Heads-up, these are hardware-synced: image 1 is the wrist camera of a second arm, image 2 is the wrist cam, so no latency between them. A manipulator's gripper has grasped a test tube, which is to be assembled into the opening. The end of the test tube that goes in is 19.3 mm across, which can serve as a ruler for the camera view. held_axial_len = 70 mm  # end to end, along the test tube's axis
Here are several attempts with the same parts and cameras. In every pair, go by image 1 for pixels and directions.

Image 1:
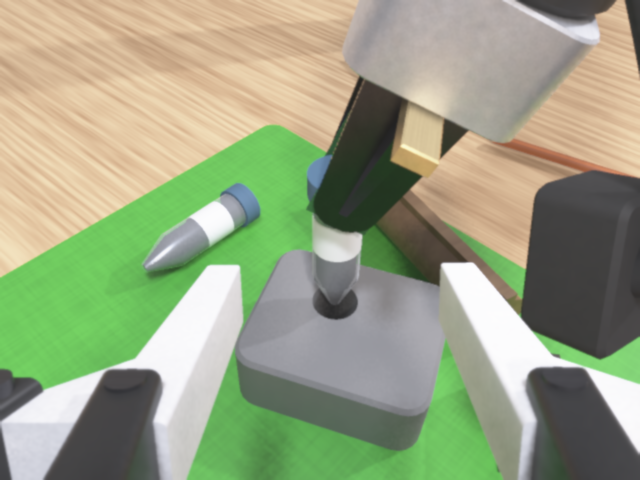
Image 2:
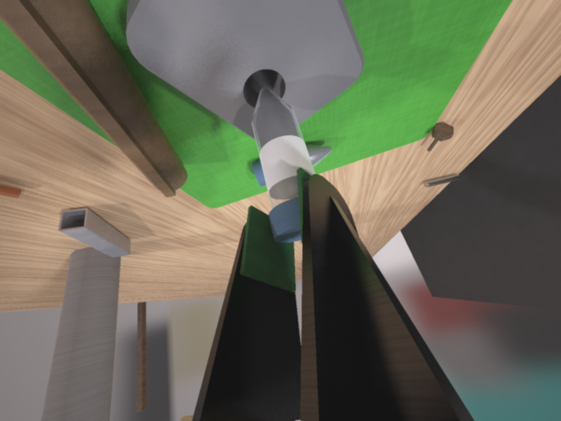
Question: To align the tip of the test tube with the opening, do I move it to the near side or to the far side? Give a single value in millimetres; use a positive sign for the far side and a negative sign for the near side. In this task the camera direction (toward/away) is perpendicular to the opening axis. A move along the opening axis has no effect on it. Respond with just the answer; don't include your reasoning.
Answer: 0
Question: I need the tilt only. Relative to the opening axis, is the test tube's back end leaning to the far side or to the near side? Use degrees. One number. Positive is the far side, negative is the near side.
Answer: +3
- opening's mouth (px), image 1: (335, 301)
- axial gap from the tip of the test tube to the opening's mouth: 0 mm

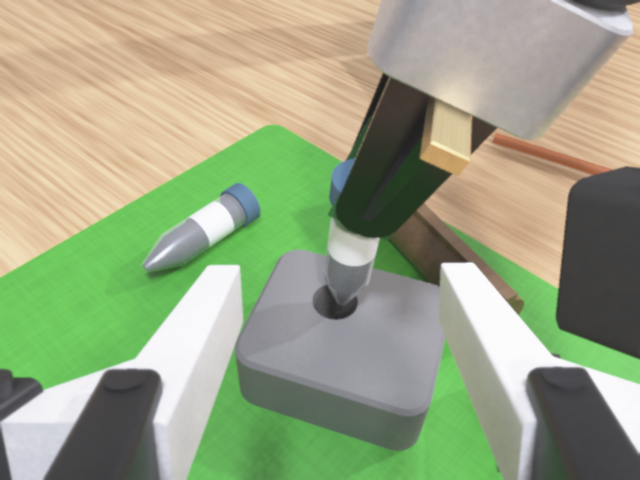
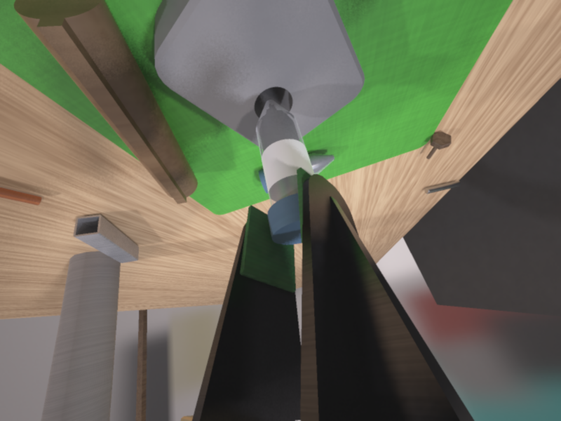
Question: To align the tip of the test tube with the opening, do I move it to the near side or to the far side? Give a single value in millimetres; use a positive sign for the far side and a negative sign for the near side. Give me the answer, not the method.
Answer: +1
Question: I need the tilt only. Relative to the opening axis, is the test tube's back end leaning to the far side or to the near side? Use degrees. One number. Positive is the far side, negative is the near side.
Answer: 0
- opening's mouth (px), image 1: (335, 301)
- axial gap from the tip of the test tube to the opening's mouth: 1 mm

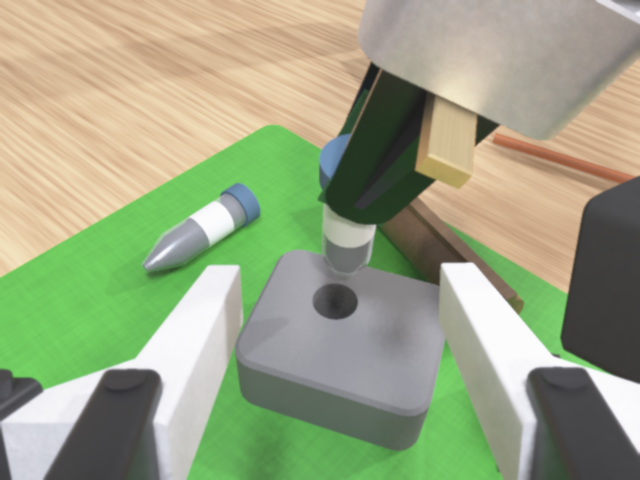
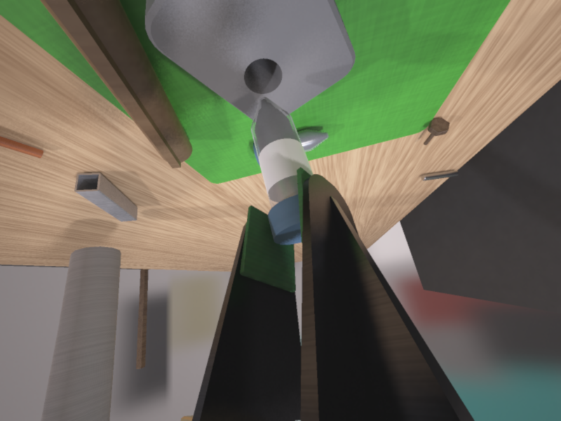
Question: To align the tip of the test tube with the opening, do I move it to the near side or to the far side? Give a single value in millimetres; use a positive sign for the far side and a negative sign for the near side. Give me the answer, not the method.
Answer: 0
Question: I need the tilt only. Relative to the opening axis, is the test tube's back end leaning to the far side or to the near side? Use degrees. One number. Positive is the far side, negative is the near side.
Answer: -8
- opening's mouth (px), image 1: (335, 301)
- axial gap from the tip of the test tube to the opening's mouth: 18 mm

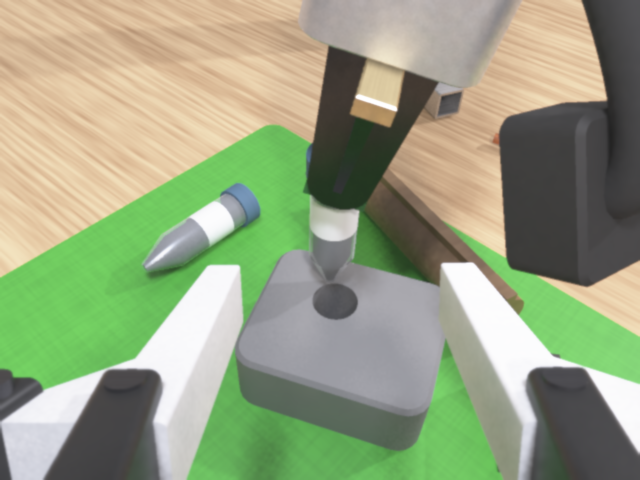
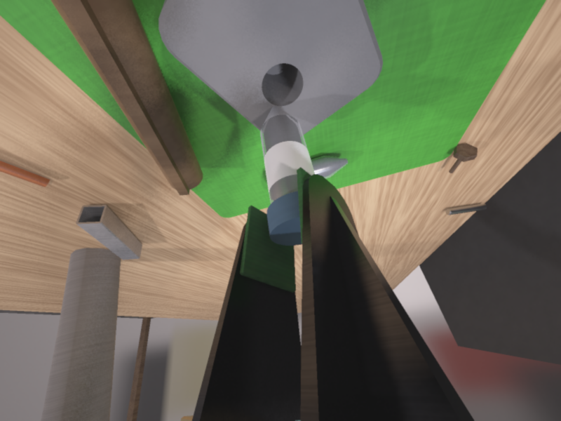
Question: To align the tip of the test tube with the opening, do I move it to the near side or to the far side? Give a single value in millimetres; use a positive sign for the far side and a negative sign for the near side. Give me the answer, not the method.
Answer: -11
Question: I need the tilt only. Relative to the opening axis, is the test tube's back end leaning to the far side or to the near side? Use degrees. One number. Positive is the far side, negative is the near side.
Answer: 0
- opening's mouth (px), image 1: (335, 301)
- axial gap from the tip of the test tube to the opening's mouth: 3 mm

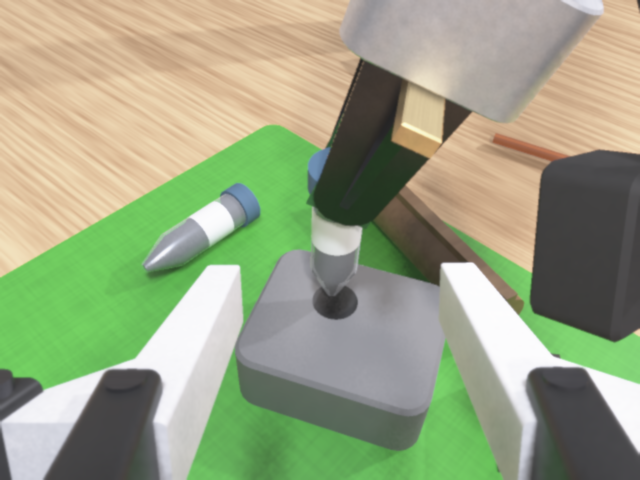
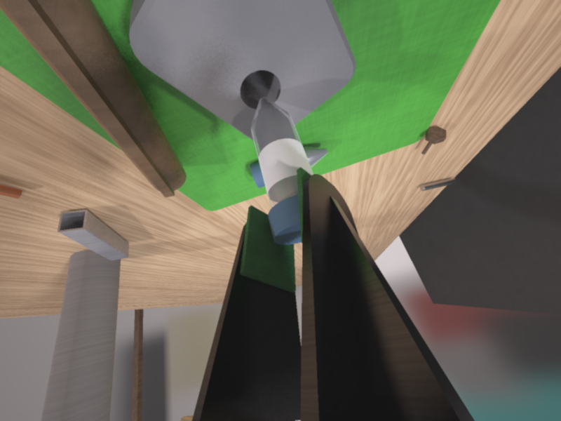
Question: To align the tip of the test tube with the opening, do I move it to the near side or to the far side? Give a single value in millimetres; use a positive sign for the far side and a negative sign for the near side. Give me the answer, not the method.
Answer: -1
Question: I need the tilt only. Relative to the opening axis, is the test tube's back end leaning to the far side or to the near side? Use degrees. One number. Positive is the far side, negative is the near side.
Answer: 0
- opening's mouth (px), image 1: (335, 301)
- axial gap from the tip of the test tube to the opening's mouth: 5 mm

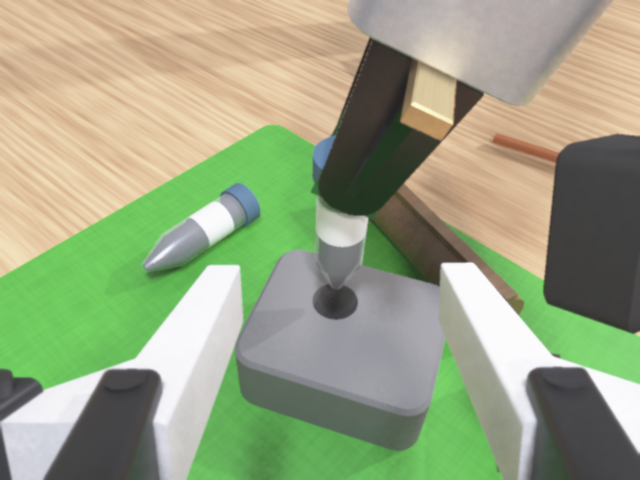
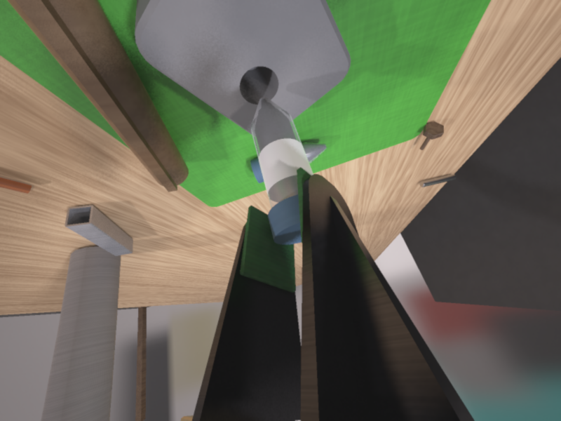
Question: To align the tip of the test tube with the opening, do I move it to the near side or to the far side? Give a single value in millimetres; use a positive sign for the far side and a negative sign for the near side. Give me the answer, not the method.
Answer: 0
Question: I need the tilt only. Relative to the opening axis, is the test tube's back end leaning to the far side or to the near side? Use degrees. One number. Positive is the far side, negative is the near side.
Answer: 0
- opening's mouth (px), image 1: (335, 301)
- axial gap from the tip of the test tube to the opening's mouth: 11 mm
